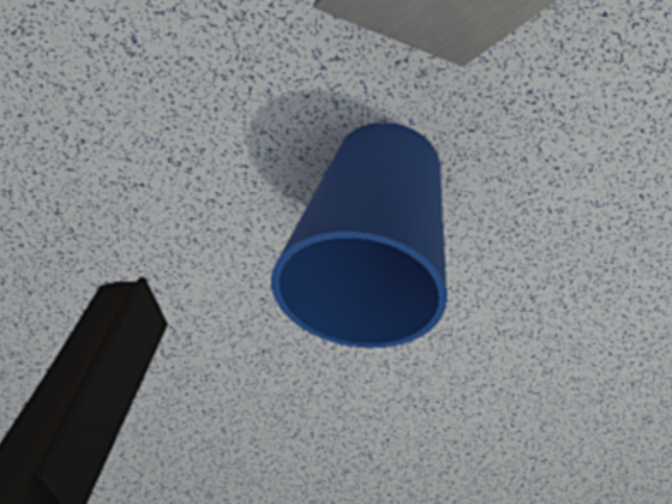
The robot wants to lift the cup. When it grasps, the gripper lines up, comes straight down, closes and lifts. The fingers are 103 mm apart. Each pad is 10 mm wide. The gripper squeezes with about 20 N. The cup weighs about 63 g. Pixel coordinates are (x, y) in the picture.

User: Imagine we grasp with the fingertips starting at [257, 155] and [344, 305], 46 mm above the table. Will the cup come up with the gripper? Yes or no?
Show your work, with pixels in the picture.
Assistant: Way in: clear.
The fingers overlap it by 44 mm from their tips.
They meet a corner or a slope.
That's too steep for friction to hold.
Answer: No
